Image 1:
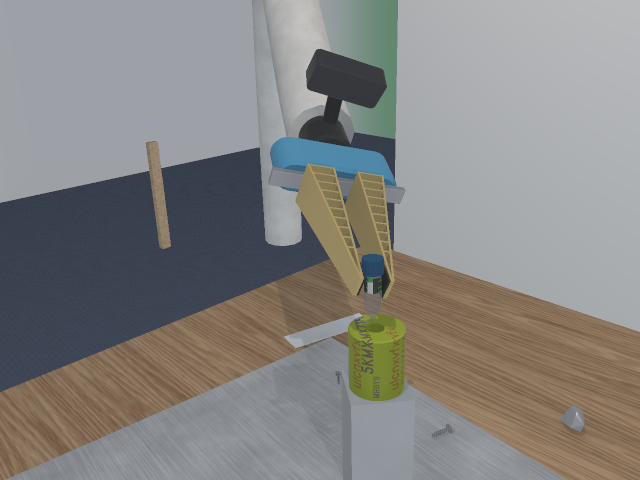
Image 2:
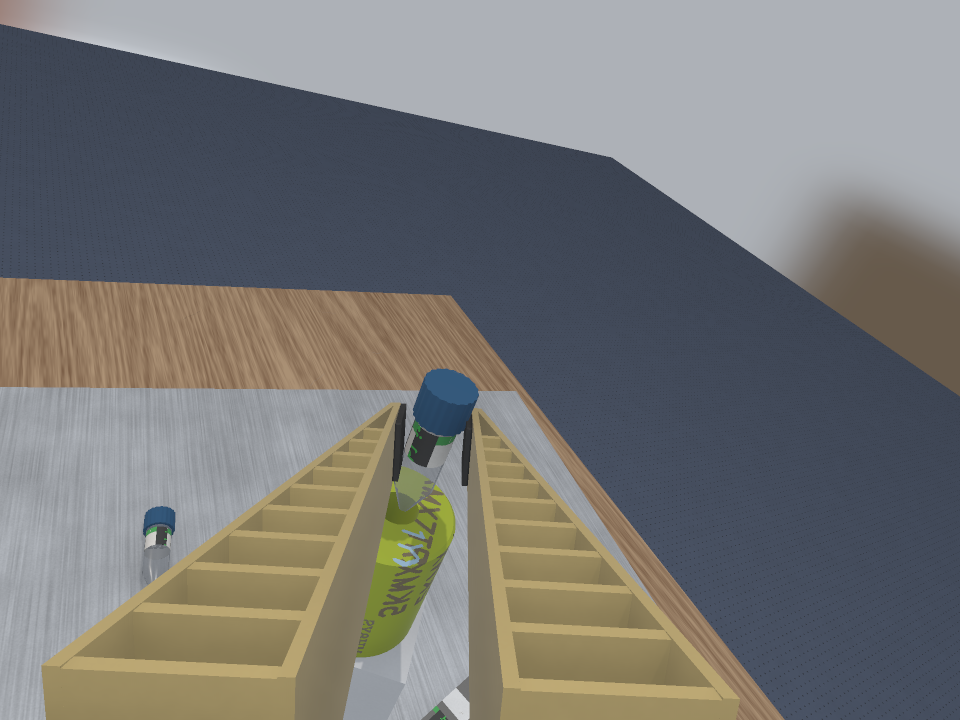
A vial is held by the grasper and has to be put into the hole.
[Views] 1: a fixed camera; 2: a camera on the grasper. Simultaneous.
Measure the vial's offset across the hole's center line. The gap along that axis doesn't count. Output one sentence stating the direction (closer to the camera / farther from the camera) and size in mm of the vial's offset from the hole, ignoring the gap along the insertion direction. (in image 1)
The vial is 4 mm farther from the camera.
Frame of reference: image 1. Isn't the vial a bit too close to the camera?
No
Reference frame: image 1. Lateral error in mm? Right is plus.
-2 mm
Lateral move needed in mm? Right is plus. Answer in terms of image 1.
2 mm
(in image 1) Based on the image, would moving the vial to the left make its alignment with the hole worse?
Yes
